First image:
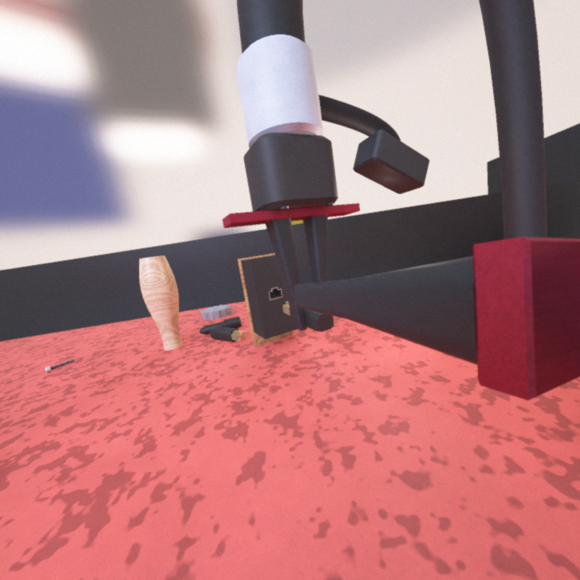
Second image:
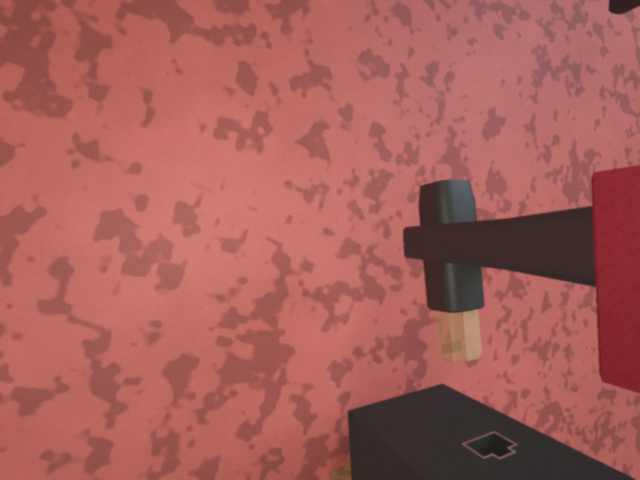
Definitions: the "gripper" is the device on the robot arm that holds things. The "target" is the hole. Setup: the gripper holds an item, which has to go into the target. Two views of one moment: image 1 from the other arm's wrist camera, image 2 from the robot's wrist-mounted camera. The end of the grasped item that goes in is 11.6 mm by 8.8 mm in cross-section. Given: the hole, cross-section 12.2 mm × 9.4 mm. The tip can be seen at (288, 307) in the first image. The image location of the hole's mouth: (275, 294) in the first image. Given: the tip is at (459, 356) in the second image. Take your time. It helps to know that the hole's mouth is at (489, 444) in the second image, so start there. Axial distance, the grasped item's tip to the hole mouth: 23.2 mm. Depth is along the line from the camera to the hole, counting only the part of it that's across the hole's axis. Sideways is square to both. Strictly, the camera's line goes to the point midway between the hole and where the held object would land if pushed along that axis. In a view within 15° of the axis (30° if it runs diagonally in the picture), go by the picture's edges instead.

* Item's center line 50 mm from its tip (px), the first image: (322, 320)
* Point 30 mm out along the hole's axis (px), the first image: (290, 297)
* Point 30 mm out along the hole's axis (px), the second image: (484, 342)
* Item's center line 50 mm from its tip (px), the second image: (445, 196)
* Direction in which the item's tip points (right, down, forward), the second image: [0.08, 1.00, -0.03]
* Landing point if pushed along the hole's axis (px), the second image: (463, 429)
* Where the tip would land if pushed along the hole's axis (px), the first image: (277, 303)
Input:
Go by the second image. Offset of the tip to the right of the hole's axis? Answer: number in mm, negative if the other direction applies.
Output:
-7.0
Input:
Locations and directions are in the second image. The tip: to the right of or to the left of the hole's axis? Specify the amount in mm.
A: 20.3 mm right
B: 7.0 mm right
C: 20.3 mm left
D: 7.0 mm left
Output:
D
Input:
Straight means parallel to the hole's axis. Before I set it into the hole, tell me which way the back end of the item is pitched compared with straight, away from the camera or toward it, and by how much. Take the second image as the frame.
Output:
Away from the camera by 2°
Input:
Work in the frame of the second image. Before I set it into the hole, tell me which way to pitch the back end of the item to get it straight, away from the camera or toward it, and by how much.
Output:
Toward the camera by 2°
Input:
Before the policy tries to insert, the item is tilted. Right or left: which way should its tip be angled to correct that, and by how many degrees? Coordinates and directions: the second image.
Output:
Left, 2 degrees
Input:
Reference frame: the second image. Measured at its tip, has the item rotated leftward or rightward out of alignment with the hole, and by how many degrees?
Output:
Rightward, 2°
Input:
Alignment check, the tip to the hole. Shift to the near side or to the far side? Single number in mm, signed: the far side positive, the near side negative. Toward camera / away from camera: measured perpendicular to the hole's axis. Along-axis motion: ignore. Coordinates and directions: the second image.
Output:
-6.3
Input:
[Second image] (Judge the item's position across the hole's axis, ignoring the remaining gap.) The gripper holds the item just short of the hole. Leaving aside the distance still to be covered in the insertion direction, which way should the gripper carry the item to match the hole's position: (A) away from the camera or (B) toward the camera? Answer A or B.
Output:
B
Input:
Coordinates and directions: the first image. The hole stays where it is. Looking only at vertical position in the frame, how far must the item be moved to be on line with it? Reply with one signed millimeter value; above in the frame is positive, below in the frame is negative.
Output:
+8.2 mm
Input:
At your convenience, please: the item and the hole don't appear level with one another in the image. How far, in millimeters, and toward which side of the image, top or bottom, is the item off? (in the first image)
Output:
Toward the bottom, 8.2 mm
